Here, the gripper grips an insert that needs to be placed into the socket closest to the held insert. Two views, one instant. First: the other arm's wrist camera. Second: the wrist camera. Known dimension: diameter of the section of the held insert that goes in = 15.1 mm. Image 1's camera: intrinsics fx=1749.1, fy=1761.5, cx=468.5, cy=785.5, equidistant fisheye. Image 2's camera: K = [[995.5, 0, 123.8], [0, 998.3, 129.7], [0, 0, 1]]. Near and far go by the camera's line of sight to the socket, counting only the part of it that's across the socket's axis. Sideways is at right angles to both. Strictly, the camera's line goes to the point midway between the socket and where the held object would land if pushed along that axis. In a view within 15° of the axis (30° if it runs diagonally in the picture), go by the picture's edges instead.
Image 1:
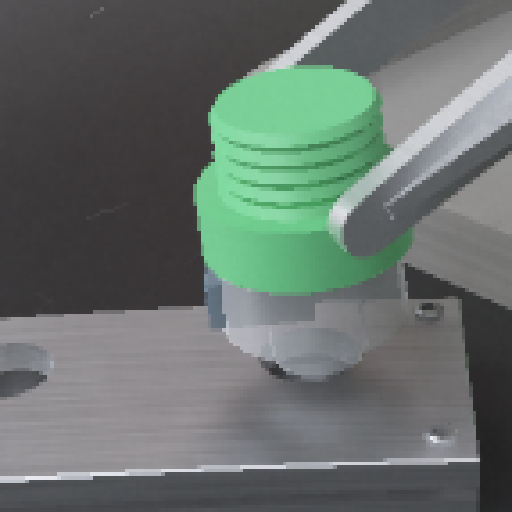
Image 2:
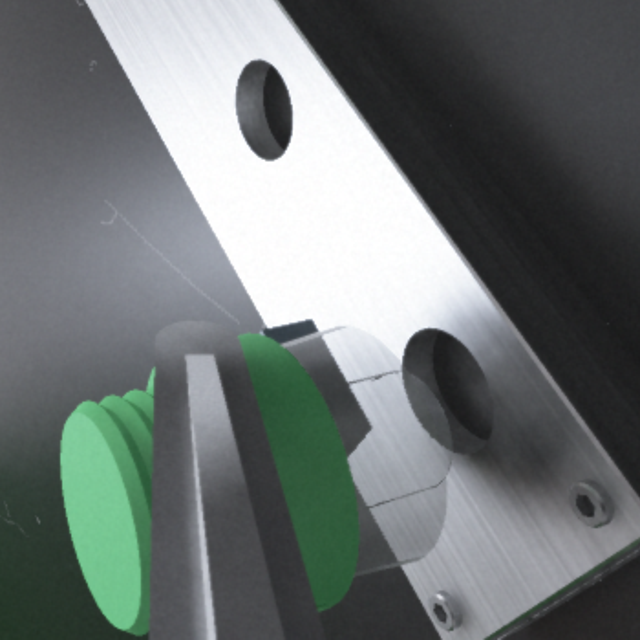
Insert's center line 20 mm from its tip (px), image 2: (284, 464)
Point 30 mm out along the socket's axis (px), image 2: (250, 456)
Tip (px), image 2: (414, 427)
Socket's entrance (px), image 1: (309, 354)
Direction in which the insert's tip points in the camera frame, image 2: [0.91, -0.11, 0.39]
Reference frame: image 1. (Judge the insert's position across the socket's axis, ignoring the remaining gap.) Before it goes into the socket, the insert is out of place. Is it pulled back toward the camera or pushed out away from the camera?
Pulled back
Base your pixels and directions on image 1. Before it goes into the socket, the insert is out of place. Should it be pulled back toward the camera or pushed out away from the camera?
Pushed out
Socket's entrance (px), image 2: (445, 390)
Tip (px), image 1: (319, 351)
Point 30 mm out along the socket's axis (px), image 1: (302, 193)
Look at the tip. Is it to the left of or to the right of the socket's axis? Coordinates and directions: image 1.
Right
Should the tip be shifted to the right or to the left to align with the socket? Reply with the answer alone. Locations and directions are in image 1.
Left
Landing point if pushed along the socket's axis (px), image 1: (320, 370)
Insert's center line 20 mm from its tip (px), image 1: (308, 244)
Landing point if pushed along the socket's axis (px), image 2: (435, 420)
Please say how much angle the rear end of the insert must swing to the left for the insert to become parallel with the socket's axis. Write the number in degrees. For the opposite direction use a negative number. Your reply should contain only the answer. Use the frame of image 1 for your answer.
-3
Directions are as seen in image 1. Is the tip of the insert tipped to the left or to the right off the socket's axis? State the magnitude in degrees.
Right, 3 degrees
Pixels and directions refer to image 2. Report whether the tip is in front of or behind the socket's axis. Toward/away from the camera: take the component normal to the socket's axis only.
Behind
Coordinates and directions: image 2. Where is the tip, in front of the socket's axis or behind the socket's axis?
Behind
